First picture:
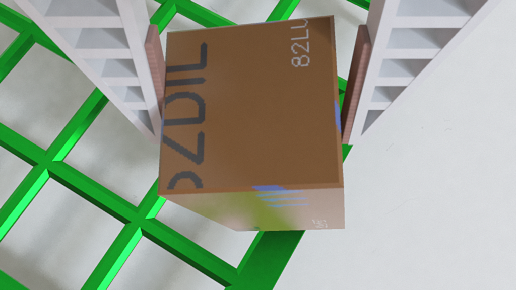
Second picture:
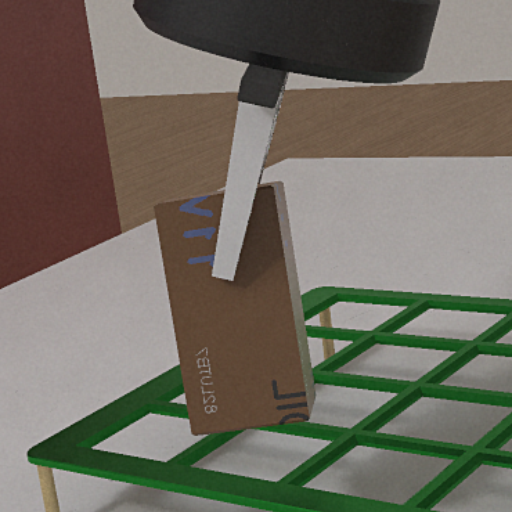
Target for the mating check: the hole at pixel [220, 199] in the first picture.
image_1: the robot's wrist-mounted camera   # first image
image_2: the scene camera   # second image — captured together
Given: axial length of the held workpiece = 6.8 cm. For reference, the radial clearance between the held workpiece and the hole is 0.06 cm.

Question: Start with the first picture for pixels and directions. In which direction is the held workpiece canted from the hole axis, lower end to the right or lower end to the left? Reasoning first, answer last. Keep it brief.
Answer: Lower end at (288, 177)
50 mm back along its center line: (262, 130)
If it were straight, that would be at (302, 119)
The difference has a component of 39.9 px to the left
At about 4.42 px/mm, that's 39.9 / 4.42 = 9.0 mm
Its top leans asin(9.0 / 50) = 10° that way, so its lower end points to the right
Answer: Right

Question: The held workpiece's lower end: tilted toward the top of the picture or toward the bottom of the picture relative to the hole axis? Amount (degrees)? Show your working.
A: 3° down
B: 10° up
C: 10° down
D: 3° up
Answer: Lower end at (288, 177)
50 mm back along its center line: (262, 130)
If it were straight, that would be at (302, 119)
The difference has a component of 9.6 px toward the bottom of the picture
At about 4.11 px/mm, that's 9.6 / 4.11 = 2.3 mm
Its top leans asin(2.3 / 50) = 3° that way, so its lower end points toward the top of the picture
Answer: D

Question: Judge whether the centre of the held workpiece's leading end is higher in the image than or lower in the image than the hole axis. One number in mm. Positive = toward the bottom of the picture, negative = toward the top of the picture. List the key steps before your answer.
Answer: Lower end at (288, 177), hole at (220, 199)
Gap along the axis ≈ 20.4 mm
Pushed straight in, it lands at (285, 192)
Its miss has a component of 7.9 px toward the top of the picture
Scale that way ≈ 2.65 px/mm
Offset = 7.9 / 2.65 = 3.0 mm
Answer: -3.0

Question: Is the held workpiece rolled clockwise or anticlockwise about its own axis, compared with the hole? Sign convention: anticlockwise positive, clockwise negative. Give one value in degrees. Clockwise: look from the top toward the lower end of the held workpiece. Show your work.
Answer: Across its lower end, its midline runs from (240, 179) to (339, 175)
Matched to the hole, that would run from (246, 155) to (333, 201)
So it's rolled about 31° anticlockwise
Answer: 31

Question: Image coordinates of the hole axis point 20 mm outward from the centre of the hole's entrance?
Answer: (215, 186)

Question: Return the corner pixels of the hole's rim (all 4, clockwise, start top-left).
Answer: (206, 137), (286, 183), (236, 268), (153, 216)

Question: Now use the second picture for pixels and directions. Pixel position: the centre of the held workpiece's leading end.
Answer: (256, 416)

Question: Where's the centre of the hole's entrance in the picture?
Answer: (260, 447)

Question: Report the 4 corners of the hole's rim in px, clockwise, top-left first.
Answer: (183, 461), (246, 420), (336, 434), (275, 478)

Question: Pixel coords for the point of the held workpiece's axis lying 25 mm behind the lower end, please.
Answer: (243, 335)

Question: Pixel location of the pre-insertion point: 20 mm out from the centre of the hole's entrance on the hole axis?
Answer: (252, 390)

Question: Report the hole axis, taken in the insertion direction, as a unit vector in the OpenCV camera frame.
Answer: [0.14, 0.94, 0.32]

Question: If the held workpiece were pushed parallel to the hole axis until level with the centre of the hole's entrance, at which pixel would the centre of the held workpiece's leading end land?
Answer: (264, 478)

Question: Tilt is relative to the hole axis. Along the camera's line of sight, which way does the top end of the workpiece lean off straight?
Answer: Away from the camera

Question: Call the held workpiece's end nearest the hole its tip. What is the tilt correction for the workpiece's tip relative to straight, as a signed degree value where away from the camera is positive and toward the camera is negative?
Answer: +11°

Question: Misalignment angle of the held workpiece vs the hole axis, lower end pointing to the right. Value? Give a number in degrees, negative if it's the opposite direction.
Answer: 1

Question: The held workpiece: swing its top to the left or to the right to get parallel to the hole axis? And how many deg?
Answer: 1° right
